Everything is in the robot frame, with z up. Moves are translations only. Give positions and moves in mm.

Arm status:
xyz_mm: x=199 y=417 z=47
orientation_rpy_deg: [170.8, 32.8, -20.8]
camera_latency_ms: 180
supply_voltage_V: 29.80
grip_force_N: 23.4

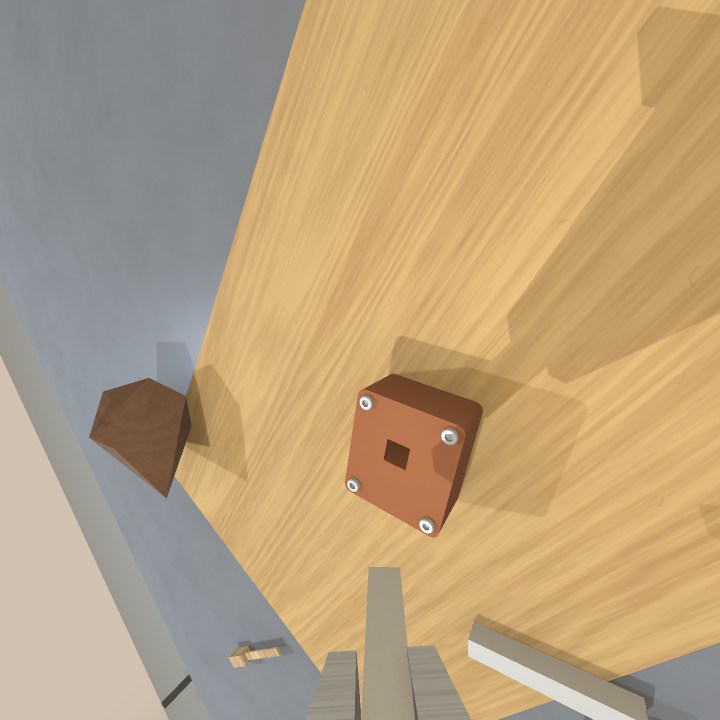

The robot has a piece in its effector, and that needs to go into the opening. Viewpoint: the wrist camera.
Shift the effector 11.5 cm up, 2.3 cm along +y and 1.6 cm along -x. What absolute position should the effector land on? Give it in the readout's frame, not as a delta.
x=183 y=440 z=162

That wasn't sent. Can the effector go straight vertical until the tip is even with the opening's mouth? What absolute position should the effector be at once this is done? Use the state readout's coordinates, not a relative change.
x=199 y=417 z=9
